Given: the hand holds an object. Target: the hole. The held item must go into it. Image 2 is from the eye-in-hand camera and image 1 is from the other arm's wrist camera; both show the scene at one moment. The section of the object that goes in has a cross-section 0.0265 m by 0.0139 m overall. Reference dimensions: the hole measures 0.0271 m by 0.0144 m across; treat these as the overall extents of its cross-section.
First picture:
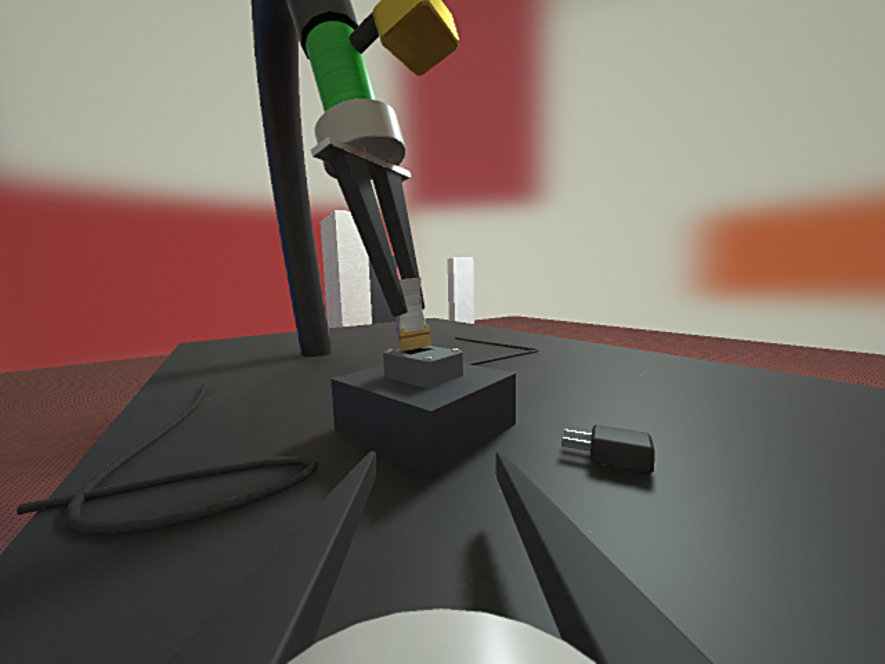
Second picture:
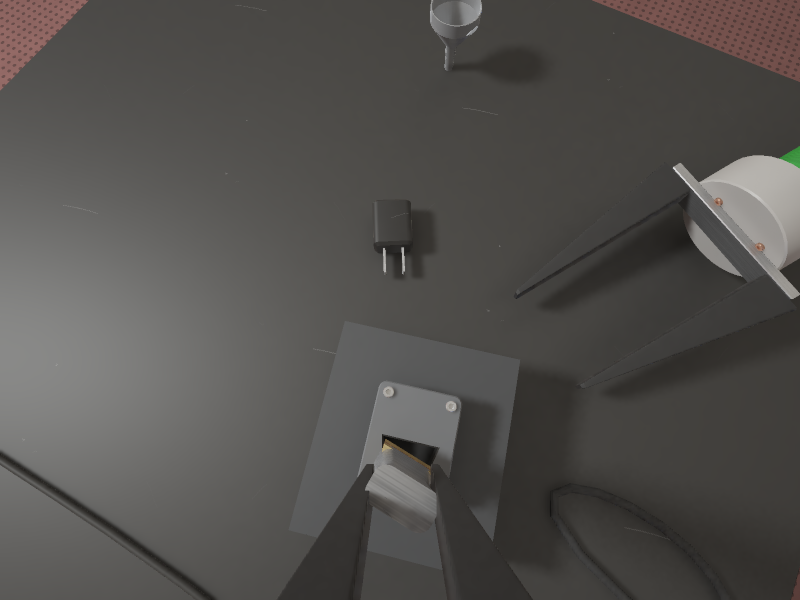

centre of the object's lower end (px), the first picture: (413, 347)
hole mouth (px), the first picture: (416, 350)
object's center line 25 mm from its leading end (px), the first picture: (410, 317)
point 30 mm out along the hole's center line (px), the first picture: (414, 314)
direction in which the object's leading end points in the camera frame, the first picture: [0.12, 0.99, 0.09]
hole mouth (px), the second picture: (407, 457)
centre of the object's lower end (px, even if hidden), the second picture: (401, 466)
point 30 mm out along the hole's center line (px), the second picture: (407, 462)
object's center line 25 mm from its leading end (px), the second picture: (402, 478)
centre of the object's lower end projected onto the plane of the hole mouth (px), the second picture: (401, 465)
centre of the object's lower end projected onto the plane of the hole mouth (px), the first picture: (414, 349)
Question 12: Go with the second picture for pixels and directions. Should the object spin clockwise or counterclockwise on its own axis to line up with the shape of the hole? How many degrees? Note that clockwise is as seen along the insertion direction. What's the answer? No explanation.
18° counterclockwise
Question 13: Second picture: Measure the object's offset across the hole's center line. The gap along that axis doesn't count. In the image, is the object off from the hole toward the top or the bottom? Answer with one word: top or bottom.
bottom
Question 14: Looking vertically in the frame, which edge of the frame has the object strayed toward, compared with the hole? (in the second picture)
The bottom edge
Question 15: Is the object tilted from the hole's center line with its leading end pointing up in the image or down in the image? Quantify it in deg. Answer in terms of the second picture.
6° up
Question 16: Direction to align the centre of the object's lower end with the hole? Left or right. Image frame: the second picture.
right
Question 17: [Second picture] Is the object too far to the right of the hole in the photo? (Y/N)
N
